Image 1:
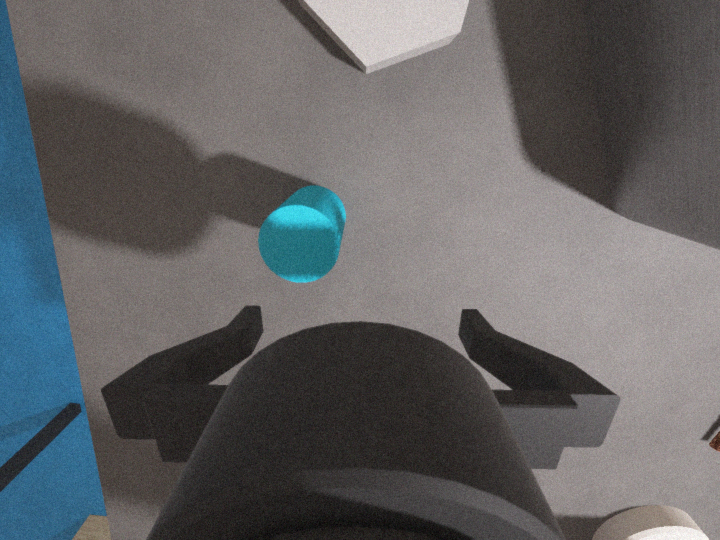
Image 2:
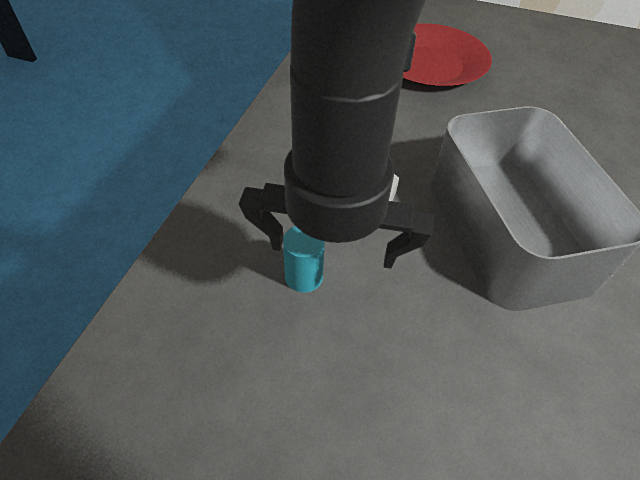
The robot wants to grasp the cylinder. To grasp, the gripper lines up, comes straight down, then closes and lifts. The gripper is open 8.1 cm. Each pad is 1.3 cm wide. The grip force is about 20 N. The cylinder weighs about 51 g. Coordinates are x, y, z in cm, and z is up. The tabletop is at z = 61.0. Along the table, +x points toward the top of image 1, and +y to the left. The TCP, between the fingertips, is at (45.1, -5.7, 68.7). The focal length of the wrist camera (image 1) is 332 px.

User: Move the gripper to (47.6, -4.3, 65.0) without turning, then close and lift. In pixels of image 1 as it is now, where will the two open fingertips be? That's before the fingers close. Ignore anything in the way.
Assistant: (249, 233) and (416, 236)

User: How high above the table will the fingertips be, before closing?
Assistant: 4.0 cm

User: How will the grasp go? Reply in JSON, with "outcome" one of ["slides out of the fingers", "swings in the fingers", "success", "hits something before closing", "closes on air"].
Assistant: {"outcome": "success"}
